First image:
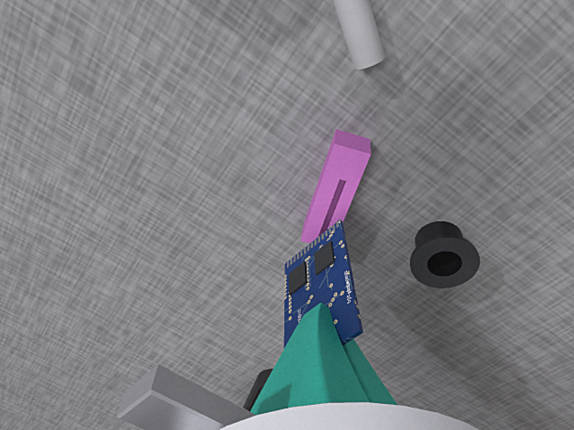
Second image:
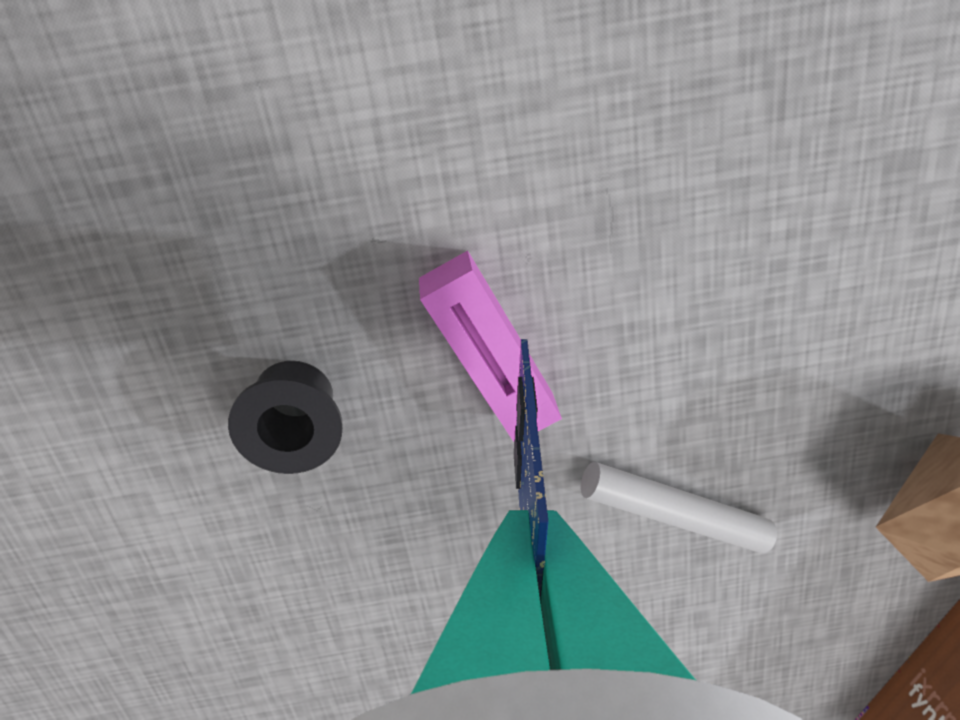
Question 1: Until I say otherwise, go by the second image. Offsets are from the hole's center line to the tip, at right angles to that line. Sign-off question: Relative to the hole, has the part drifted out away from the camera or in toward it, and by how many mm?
In toward the camera, 1.6 mm
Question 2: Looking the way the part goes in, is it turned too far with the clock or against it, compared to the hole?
With it
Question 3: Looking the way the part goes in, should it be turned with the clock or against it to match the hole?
Against it
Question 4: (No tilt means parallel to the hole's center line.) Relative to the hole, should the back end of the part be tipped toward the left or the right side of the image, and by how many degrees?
Toward the right side, 6 degrees
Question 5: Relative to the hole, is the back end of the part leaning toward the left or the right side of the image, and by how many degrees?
Toward the left side, 6 degrees
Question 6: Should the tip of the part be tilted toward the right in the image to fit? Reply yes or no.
no
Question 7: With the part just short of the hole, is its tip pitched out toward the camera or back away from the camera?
Out toward the camera
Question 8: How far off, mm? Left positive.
-6.6 mm
